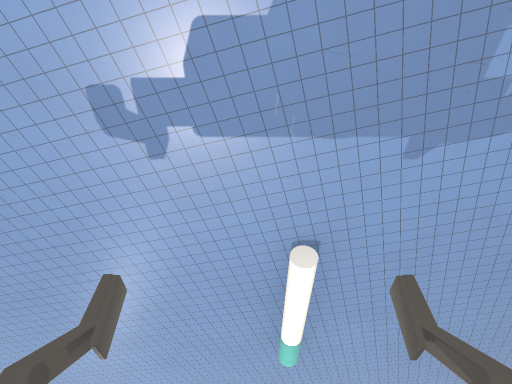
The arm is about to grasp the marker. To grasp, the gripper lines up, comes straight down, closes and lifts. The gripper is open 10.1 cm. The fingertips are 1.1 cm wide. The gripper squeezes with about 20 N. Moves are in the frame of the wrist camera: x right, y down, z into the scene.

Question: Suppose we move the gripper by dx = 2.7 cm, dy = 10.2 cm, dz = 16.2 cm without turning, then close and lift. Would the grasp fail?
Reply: No.

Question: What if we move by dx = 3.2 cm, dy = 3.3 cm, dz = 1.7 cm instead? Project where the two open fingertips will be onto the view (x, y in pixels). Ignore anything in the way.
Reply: [214, 348] and [452, 348]

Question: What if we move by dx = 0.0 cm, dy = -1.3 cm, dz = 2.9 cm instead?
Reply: [147, 238] and [367, 238]

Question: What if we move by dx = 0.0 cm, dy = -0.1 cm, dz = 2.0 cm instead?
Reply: [141, 267] and [374, 267]

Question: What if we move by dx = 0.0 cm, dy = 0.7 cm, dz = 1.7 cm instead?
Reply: [138, 289] and [377, 289]

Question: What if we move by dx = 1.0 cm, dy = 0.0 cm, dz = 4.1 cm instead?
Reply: [176, 260] and [381, 261]

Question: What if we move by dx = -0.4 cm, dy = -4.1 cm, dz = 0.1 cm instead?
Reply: [114, 173] and [380, 173]

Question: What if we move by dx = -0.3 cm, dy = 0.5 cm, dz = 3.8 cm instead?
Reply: [147, 272] and [356, 272]
